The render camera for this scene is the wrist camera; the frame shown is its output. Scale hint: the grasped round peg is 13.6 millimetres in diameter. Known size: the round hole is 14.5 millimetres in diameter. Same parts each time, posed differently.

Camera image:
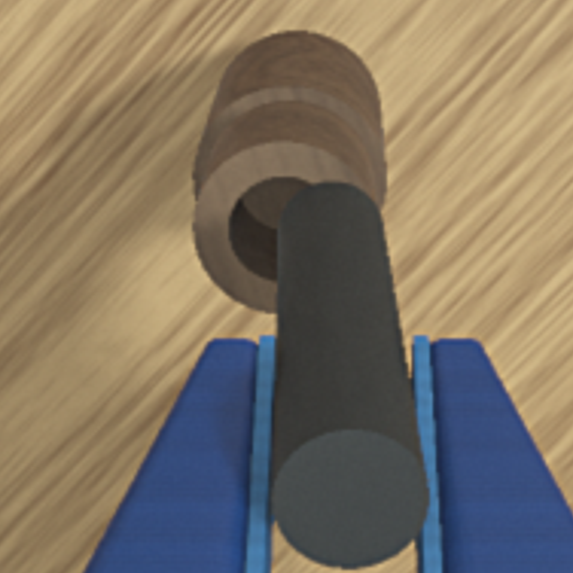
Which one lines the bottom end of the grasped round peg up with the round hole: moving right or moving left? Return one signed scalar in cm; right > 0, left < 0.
-0.6
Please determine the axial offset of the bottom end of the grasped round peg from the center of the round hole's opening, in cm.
0.0

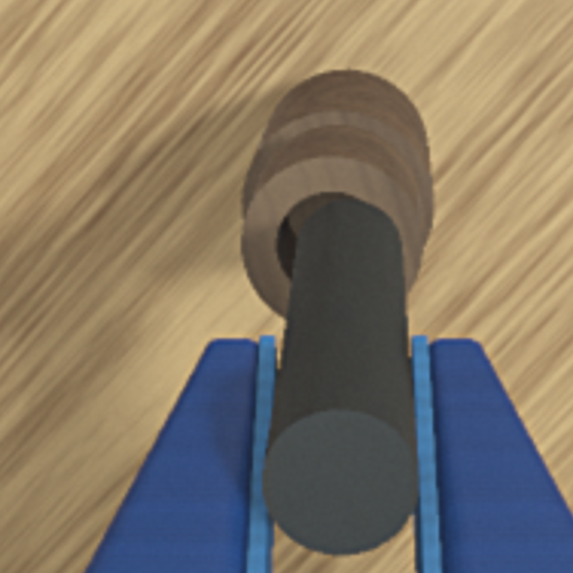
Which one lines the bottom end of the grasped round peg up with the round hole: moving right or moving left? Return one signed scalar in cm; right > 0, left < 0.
-0.2
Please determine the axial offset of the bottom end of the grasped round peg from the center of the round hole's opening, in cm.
0.1

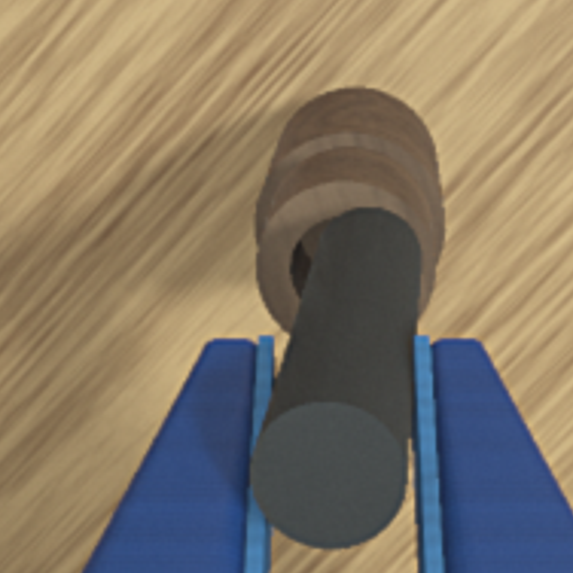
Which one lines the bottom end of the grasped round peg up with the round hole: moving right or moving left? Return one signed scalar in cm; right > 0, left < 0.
-0.3
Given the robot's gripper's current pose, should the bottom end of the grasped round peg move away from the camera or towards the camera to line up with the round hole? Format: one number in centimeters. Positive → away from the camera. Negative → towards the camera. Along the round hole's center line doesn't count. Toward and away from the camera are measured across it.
0.3
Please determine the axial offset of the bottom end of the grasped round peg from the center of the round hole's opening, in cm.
0.2

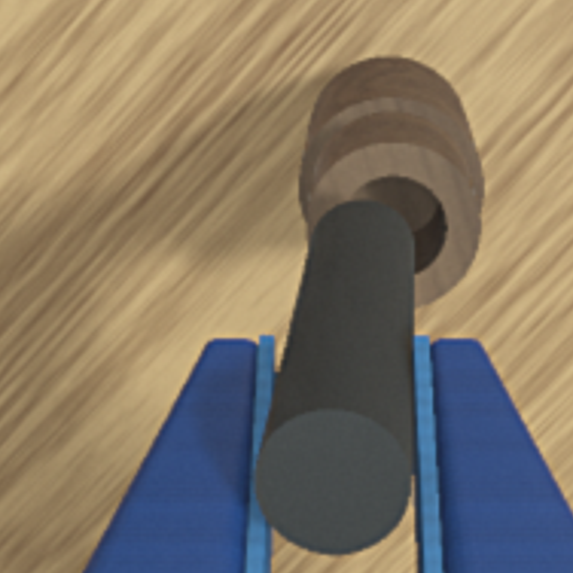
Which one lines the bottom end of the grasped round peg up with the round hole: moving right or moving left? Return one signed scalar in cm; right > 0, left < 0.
0.4
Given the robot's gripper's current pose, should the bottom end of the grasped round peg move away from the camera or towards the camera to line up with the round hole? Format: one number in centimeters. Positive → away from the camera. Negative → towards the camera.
0.0
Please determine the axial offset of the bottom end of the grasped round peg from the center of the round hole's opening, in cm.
0.9

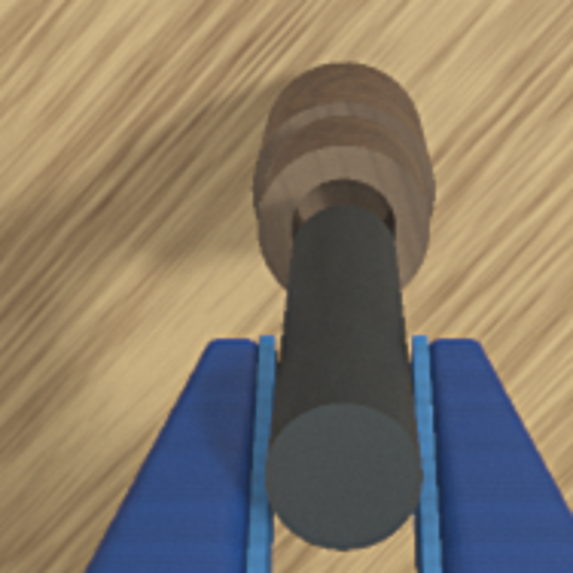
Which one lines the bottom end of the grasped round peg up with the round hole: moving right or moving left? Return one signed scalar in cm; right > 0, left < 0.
0.0
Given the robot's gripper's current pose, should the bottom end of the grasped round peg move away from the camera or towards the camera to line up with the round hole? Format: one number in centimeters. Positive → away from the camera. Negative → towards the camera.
0.0
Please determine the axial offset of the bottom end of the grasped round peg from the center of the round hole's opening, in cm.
1.2

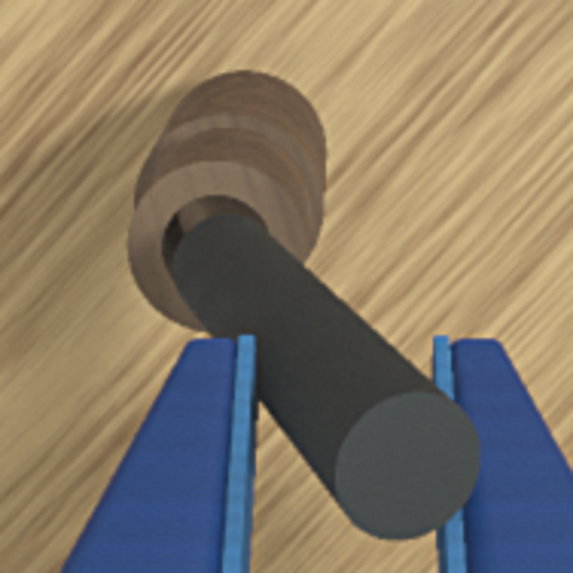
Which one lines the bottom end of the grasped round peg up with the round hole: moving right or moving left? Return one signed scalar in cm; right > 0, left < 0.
-0.2
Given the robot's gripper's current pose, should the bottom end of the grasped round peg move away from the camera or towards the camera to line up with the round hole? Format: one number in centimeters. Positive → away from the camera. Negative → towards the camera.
0.0
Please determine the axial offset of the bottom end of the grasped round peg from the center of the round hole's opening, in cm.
0.6
